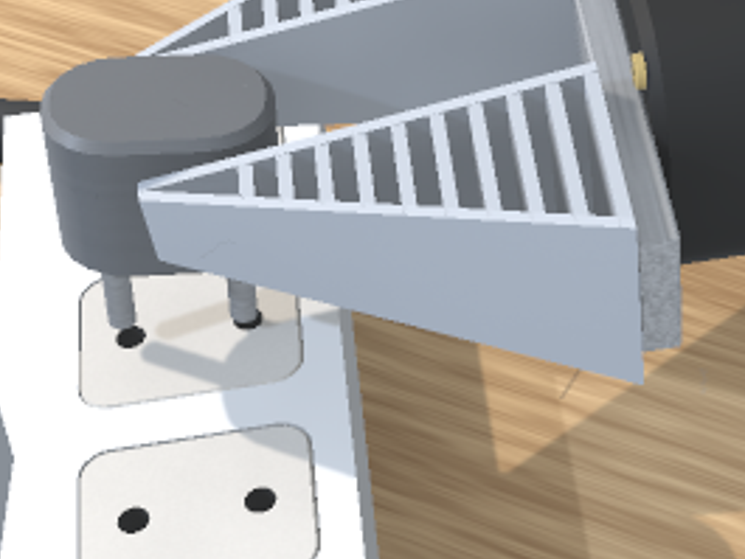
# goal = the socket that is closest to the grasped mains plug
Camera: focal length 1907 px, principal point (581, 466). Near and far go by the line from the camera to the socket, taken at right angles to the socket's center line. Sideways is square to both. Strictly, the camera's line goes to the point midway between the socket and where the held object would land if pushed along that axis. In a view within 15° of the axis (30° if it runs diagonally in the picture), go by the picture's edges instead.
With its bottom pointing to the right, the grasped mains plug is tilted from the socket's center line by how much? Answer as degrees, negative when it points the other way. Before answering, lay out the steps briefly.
Bottom at (183, 319)
30 mm back along its center line: (166, 167)
If it were straight, that would be at (138, 182)
The difference has a component of 31.1 px to the right
At about 6.87 px/mm, that's 31.1 / 6.87 = 4.5 mm
Its upper end leans asin(4.5 / 30) = 9° that way, so its bottom points to the left
=> -9
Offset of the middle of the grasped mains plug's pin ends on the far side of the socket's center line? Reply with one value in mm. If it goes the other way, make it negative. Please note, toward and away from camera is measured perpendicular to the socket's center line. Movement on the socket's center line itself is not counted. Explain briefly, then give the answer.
Bottom at (183, 319), socket at (189, 328)
Gap along the axis ≈ 3.2 mm
Pushed straight in, it lands at (188, 332)
Its miss has a component of 3.5 px nearer to the camera
Scale that way ≈ 4.5 px/mm
Offset = 3.5 / 4.5 = 0.8 mm
=> -0.8
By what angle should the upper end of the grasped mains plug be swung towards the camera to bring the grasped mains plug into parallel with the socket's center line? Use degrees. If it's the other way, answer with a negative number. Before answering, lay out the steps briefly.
Bottom at (183, 319)
30 mm back along its center line: (166, 167)
If it were straight, that would be at (138, 182)
The difference has a component of 9.0 px further from the camera
At about 4.58 px/mm, that's 9.0 / 4.58 = 2.0 mm
Its upper end leans asin(2.0 / 30) = 4° that way, so its bottom points nearer to the camera
=> 4
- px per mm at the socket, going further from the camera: 4.5
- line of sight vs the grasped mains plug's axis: 49 degrees
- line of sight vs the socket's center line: 44 degrees
